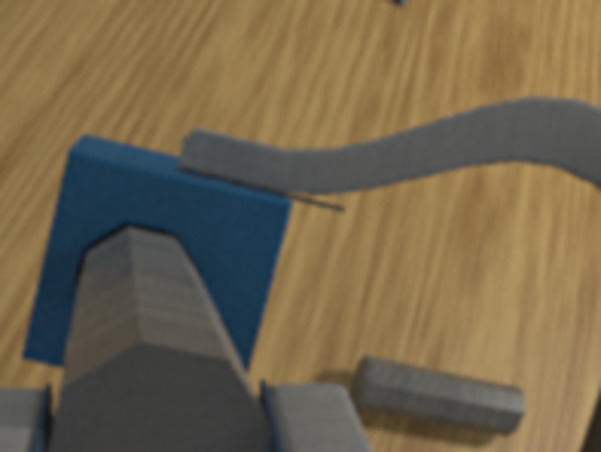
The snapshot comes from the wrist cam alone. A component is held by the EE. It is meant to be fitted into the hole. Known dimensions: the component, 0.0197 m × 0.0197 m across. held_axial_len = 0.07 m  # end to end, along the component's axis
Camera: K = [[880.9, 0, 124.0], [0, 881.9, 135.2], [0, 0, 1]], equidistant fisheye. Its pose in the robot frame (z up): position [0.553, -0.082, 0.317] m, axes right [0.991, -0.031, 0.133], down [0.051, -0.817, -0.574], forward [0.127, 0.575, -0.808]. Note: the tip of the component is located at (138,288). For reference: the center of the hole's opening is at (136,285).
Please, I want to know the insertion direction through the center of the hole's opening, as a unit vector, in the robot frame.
[0.12, 0.61, -0.79]
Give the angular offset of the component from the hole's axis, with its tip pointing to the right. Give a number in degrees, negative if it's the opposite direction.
0
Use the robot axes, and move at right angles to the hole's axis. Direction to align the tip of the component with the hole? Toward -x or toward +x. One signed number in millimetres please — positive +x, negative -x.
-0.3
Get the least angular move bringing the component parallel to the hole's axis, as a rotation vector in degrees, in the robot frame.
[0, 0, 0]
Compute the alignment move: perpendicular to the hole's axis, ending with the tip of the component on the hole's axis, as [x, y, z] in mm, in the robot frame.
[-0.3, 0.0, 0.0]
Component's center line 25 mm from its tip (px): (143,325)
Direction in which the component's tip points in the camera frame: [-0.01, -0.04, 1.00]
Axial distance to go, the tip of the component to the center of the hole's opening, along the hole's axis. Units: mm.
Can't tell exactly from nearly end-on: roughly 0 to 12 mm. A look from the side would help.
